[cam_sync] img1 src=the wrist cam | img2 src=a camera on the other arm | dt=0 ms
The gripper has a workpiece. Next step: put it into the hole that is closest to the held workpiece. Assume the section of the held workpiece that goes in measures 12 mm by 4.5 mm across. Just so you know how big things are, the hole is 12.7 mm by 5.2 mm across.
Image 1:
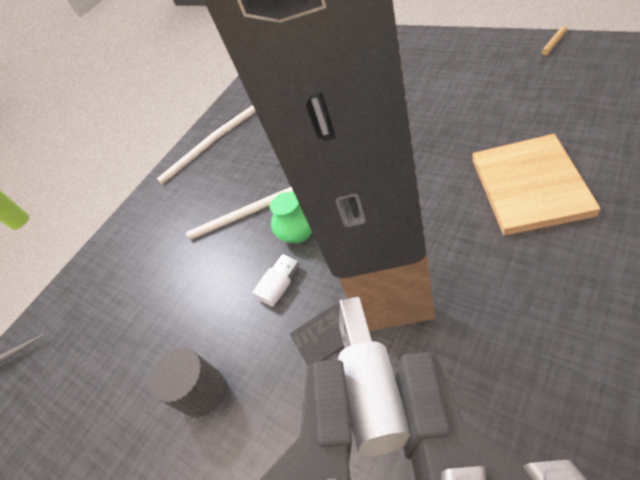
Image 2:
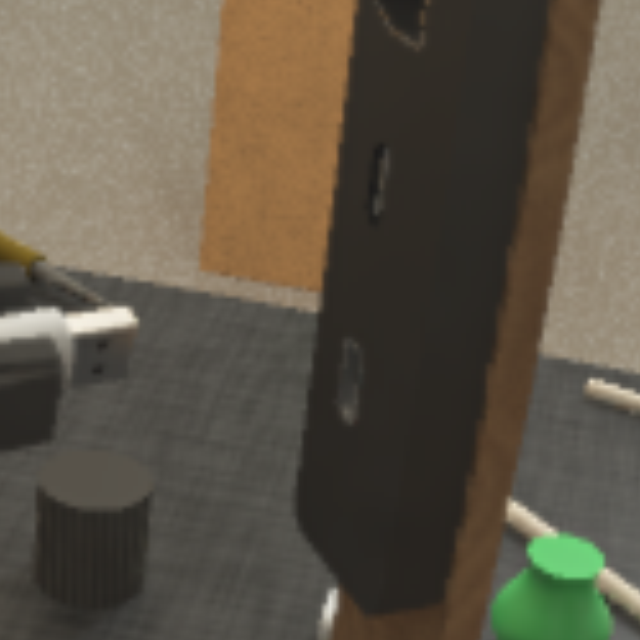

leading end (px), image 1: (348, 311)
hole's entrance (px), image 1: (350, 211)
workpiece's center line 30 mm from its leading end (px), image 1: (383, 442)
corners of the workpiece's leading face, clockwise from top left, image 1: (339, 299), (359, 296), (356, 321), (339, 324)
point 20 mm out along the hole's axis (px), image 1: (359, 263)
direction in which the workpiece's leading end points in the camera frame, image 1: [-0.18, -0.76, 0.62]
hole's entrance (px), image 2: (349, 381)
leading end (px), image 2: (127, 342)
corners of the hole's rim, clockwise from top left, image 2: (347, 341), (361, 355), (351, 421), (338, 406)
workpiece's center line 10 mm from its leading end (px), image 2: (70, 352)
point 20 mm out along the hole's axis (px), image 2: (241, 394)
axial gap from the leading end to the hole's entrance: 40 mm
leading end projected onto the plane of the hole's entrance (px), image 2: (348, 319)
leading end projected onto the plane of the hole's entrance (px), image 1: (332, 192)
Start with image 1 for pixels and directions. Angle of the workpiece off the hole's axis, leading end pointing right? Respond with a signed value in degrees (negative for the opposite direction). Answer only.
-6
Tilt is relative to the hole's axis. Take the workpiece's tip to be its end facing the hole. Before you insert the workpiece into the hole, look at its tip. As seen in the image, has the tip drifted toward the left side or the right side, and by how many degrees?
The left side, 6 degrees
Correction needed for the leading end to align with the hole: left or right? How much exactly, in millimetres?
right, 5 mm
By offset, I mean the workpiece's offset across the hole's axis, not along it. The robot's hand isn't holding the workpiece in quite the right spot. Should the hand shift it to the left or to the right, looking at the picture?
It should shift it to the right.
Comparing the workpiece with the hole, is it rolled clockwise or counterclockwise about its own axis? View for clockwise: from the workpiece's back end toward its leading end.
clockwise
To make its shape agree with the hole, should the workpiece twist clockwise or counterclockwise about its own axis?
counterclockwise
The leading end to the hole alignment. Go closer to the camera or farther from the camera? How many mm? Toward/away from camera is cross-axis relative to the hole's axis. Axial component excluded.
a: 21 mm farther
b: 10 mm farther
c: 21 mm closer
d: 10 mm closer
b
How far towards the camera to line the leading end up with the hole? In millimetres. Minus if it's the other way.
-10
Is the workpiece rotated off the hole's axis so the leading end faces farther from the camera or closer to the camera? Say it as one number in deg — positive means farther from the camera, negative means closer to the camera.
1
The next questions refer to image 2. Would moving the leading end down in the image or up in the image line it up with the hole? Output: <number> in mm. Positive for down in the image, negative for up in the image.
11
